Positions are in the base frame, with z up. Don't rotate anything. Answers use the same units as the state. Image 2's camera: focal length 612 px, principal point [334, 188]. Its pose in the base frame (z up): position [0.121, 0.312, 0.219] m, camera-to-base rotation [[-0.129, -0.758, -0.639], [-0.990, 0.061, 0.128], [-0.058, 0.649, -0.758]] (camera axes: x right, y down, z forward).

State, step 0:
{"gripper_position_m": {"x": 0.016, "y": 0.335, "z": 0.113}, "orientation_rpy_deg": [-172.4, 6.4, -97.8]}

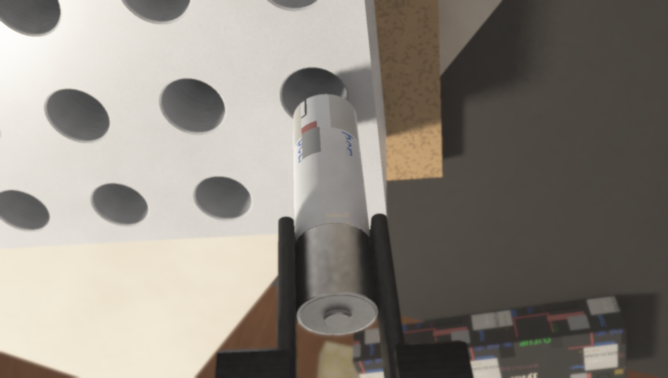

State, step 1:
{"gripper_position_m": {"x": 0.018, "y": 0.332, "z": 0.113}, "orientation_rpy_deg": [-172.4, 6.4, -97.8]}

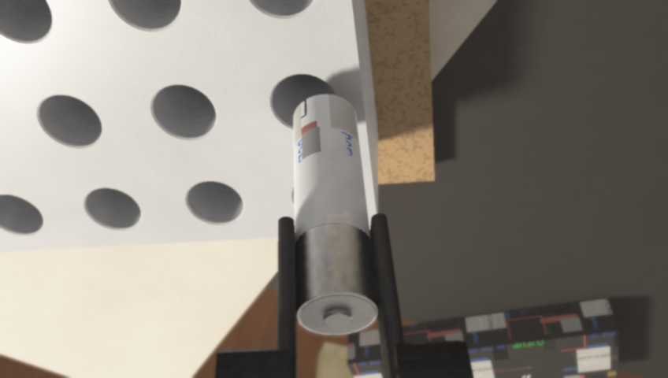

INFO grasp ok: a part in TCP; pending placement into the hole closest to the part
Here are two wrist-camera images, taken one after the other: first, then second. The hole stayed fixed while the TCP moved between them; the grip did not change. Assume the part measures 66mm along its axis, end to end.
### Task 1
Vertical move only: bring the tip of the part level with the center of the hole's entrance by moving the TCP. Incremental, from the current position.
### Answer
{"x": 0.000, "y": 0.000, "z": -0.006}
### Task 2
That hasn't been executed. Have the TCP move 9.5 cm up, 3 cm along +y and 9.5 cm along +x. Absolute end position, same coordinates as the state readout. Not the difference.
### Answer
{"x": 0.113, "y": 0.362, "z": 0.208}
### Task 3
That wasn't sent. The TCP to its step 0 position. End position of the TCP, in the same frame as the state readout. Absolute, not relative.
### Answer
{"x": 0.016, "y": 0.335, "z": 0.113}
